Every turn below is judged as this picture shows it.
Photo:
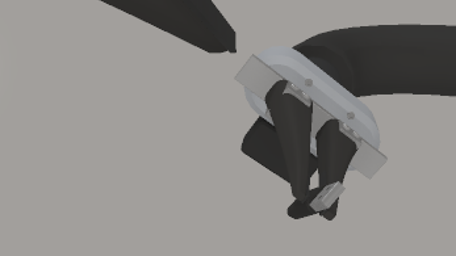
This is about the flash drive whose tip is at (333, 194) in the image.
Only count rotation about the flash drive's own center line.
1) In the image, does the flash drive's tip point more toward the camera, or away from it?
Toward

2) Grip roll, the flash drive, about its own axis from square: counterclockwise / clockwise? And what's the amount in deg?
12° clockwise

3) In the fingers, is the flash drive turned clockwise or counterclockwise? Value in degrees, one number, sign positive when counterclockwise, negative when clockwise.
-12
